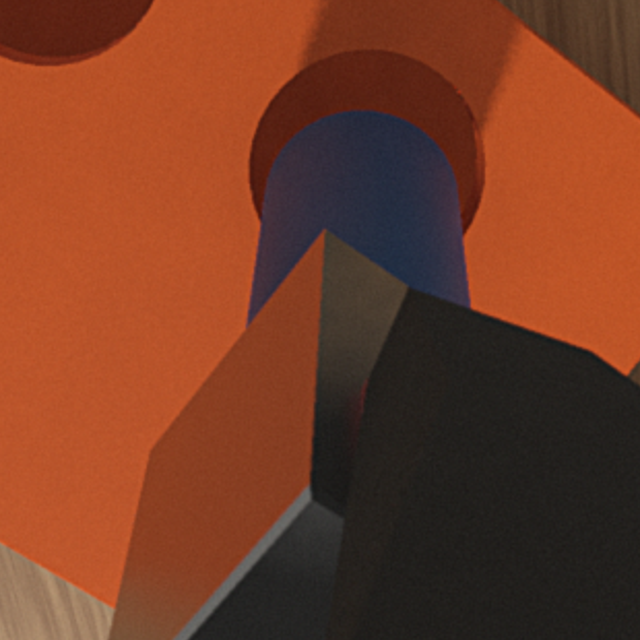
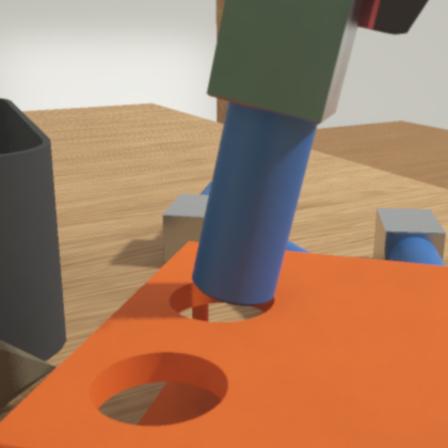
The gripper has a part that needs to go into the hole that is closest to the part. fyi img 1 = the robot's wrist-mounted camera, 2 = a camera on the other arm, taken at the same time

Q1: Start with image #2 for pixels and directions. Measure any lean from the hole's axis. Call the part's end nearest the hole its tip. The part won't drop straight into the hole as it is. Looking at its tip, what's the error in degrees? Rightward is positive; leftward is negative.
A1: -12°

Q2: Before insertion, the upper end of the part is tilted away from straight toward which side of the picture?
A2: Right

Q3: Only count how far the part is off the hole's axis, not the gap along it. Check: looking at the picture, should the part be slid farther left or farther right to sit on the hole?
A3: Farther left
